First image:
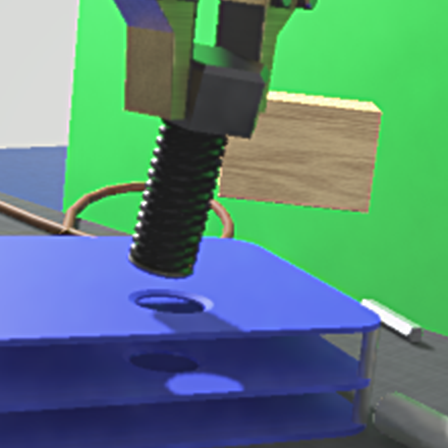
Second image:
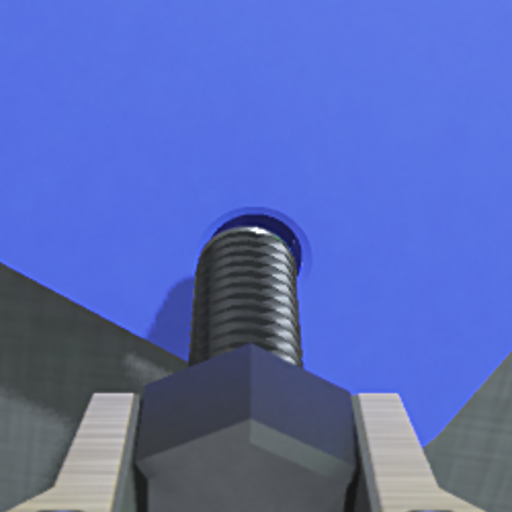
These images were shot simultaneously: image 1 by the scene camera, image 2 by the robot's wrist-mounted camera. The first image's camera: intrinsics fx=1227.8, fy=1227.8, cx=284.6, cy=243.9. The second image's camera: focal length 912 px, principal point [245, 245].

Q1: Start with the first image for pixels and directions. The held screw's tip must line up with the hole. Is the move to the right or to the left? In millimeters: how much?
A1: 4 mm right
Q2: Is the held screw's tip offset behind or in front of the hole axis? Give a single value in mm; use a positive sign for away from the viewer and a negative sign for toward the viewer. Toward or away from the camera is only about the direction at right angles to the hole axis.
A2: 1
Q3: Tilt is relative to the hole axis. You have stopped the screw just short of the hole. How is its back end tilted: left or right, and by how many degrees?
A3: Right, 8°
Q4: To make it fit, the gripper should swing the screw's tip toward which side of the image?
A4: Right
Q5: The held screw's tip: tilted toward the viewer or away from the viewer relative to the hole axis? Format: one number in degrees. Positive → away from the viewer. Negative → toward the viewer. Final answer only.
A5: 6
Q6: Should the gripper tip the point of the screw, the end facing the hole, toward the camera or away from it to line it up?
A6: Toward the camera
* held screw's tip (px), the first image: [160, 266]
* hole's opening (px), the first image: [170, 300]
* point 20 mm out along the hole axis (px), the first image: [177, 232]
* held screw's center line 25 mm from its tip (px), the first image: [181, 183]
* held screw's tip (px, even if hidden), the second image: [245, 265]
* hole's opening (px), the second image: [254, 260]
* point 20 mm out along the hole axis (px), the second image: [255, 306]
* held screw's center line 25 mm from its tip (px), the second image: [245, 348]
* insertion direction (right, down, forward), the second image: [0.00, -0.41, 0.91]
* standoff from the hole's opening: 10 mm
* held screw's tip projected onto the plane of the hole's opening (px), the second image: [245, 244]
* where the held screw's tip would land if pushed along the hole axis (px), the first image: [157, 299]
